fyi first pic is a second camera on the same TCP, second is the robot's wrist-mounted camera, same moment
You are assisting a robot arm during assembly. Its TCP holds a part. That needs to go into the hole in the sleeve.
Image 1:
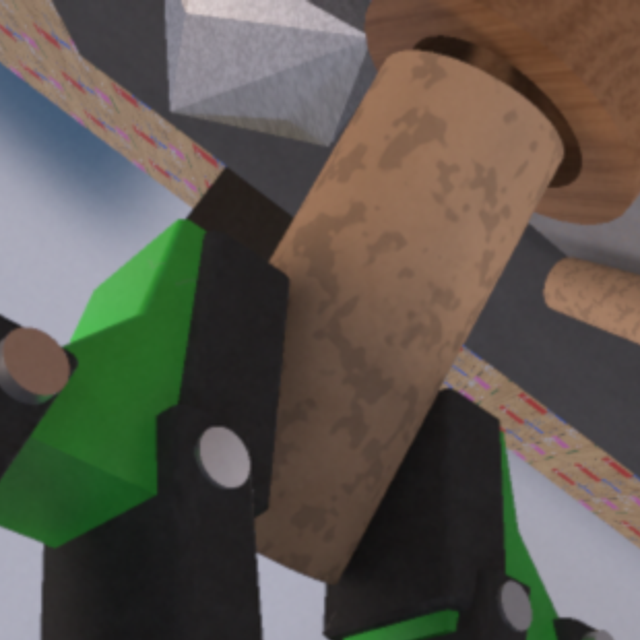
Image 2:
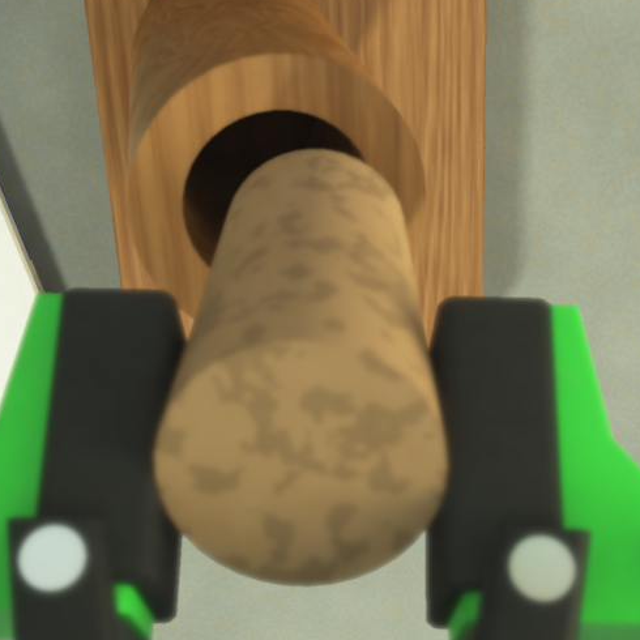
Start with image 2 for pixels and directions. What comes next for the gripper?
Tilt the part's back end 9° right, pivoting on its tip. Move the part 2.5 mm left and 3.6 mm closer to the camera. Then push it straight in.
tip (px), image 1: [471, 114]
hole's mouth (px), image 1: [493, 116]
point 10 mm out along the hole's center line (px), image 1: [431, 196]
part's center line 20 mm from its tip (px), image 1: [367, 302]
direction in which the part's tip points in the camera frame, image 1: [0.48, -0.87, -0.07]
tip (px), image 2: [315, 235]
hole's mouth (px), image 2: [279, 204]
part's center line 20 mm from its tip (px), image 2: [310, 318]
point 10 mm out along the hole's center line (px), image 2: [289, 236]
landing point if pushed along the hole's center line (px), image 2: [312, 226]
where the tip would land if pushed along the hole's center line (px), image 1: [490, 89]
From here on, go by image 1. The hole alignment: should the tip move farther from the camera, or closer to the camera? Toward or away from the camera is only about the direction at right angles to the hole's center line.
farther
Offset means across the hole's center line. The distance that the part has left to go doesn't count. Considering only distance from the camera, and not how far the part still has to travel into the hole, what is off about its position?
It is too close to the camera
